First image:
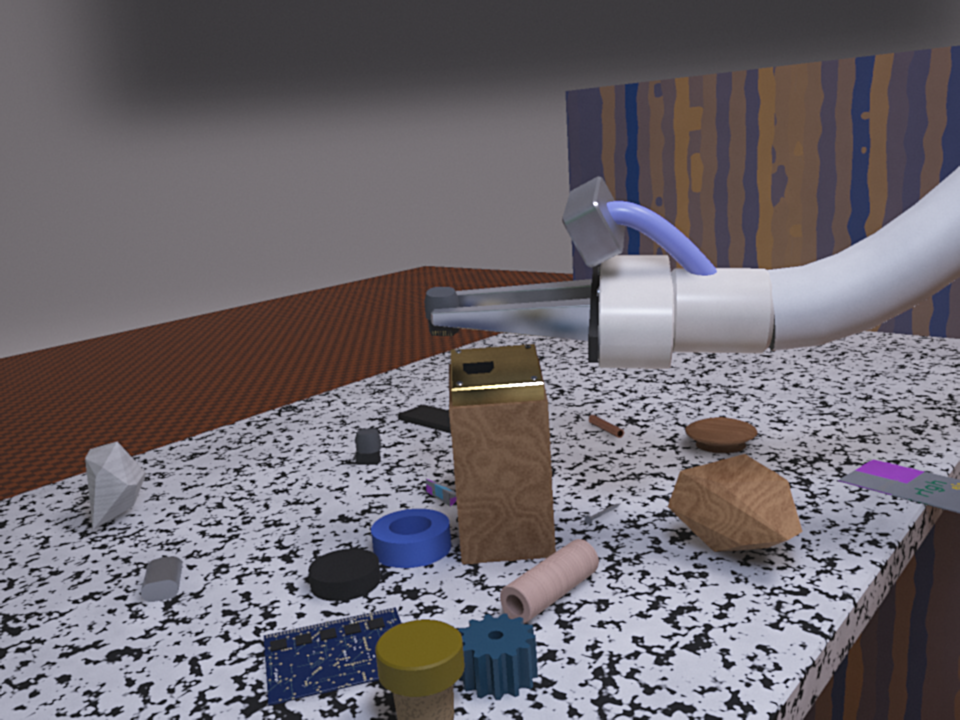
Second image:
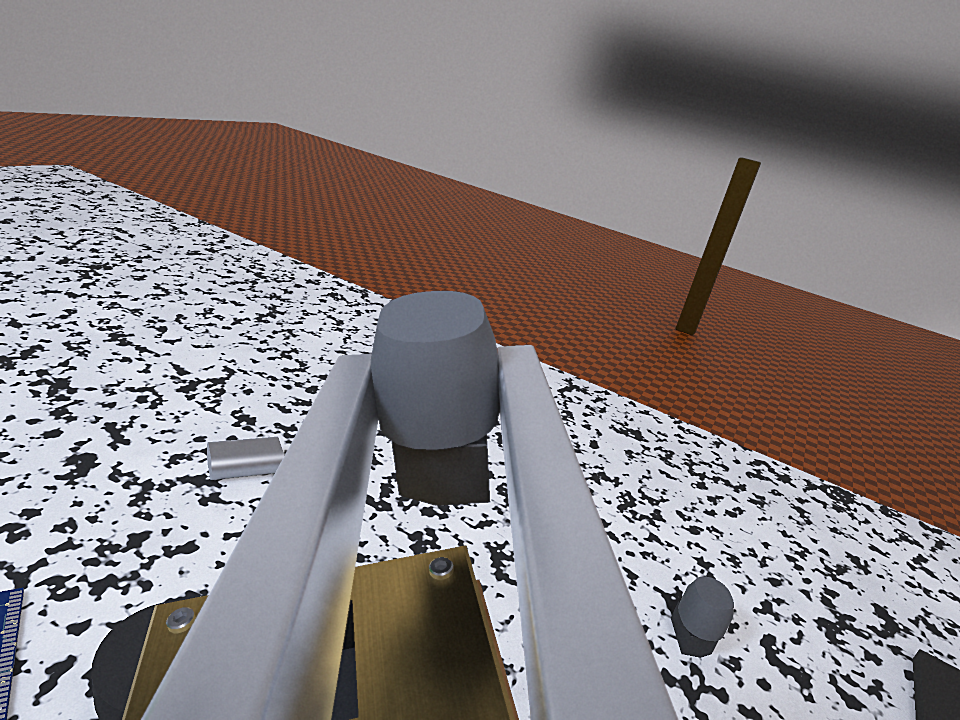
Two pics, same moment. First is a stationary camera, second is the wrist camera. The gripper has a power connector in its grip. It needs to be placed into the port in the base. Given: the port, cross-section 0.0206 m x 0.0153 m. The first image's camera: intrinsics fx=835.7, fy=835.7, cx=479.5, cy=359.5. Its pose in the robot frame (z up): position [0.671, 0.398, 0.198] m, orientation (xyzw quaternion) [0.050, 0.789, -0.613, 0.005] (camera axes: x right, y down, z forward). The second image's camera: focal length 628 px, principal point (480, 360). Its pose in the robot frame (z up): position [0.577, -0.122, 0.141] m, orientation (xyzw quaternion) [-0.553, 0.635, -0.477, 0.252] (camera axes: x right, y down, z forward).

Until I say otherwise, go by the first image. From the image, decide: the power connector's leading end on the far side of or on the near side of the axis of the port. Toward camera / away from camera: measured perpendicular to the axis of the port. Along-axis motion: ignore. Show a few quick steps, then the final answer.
The first image: leading end at (444, 331), port at (478, 367)
The second image: leading end at (444, 466), port at (303, 664)
Let g be the gap along the axis, d the offset away from the first image's camera, and s the offset to the right in the first image
s ≈ -20.8 mm
In the first image it looks 26.3 mm out along the axis: 0.87 g + 0.49 d + 0.01 s = 26.3
In the second image it looks 30.4 mm across the axis (right is positive): 0.98 d - 0.22 s = 30.4
Solving: g = 15.6 mm, d = 26.4 mm
Final answer: far side
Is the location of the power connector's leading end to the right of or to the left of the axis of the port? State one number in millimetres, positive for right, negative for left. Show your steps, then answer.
Leading end at (444, 331), port at (478, 367)
Gap along the axis ≈ 15.5 mm
Pushed straight in, it lands at (446, 351)
Its miss has a component of 31.0 px left
Scale that way ≈ 1.49 px/mm
Offset = 31.0 / 1.49 = 20.8 mm
Final answer: -20.8
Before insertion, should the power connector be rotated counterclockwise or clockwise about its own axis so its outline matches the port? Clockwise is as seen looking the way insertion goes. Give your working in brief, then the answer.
Across its leading end, its midline runs from (429, 330) to (458, 331)
Matched to the port, that would run from (429, 332) to (459, 330)
So it's rolled about 11° clockwise
Final answer: counterclockwise
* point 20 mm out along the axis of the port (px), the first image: (476, 340)
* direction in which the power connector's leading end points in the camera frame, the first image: [0.06, 0.87, 0.49]
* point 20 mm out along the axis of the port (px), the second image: (277, 568)
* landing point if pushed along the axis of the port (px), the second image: (450, 533)
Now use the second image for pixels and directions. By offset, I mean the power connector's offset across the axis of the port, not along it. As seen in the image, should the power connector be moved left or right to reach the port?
Left
